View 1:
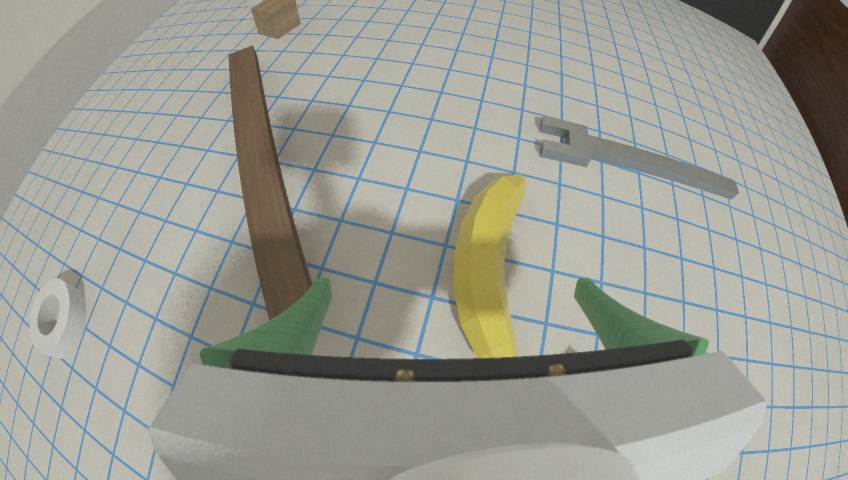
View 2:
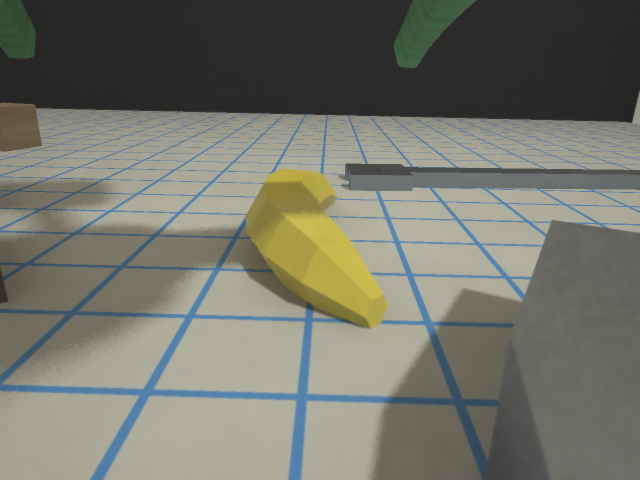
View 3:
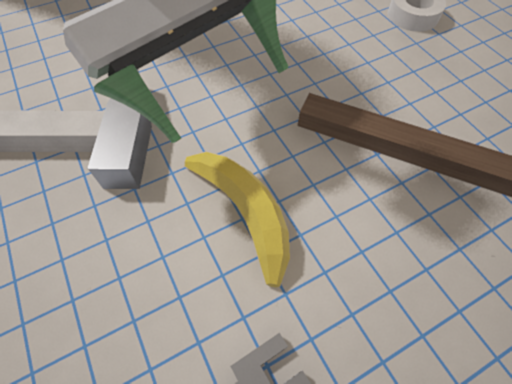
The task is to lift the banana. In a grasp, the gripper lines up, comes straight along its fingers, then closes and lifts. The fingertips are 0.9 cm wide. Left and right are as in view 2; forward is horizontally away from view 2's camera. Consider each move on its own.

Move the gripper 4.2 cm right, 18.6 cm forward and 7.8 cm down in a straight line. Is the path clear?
No

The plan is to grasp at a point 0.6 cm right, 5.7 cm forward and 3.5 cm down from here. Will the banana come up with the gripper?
No

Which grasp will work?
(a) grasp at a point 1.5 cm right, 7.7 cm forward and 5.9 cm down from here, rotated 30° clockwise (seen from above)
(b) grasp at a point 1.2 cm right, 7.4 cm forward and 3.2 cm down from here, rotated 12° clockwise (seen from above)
(a)

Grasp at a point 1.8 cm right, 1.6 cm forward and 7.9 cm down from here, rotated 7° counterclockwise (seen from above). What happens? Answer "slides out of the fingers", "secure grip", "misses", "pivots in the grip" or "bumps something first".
bumps something first

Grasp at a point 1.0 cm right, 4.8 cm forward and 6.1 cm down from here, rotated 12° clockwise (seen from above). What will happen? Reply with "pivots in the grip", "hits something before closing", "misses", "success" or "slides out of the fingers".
success

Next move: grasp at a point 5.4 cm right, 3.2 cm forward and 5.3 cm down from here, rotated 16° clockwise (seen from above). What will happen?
A finger hits the banana on the way in.

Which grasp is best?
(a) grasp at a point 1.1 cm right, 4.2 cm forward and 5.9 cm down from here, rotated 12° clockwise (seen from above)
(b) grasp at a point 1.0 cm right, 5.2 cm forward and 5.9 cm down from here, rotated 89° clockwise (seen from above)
(a)
